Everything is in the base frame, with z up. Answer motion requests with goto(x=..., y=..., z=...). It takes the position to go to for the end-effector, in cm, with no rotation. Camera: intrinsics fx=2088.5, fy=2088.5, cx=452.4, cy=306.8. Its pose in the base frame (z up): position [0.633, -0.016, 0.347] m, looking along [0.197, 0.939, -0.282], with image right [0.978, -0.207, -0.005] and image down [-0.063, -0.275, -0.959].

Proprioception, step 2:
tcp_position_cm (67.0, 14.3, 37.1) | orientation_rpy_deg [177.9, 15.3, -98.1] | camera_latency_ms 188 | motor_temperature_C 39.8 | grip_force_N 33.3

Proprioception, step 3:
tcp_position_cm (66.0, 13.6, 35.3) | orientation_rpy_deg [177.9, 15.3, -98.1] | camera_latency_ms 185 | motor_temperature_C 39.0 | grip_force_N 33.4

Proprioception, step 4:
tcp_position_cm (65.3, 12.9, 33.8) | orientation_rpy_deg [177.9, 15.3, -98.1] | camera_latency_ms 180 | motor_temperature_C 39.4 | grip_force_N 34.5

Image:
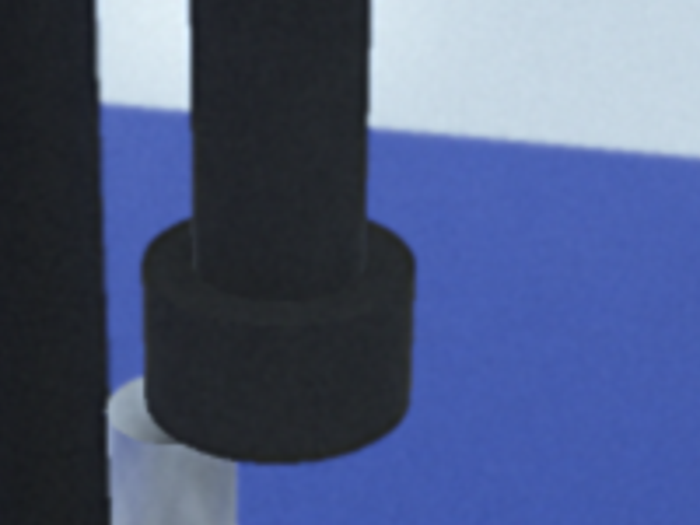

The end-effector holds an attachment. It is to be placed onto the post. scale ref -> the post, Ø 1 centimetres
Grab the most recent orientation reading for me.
[177.9, 15.3, -98.1]

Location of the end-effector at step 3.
(66.0, 13.6, 35.3)

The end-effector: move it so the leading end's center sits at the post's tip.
goto(x=64.5, y=13.0, z=33.7)
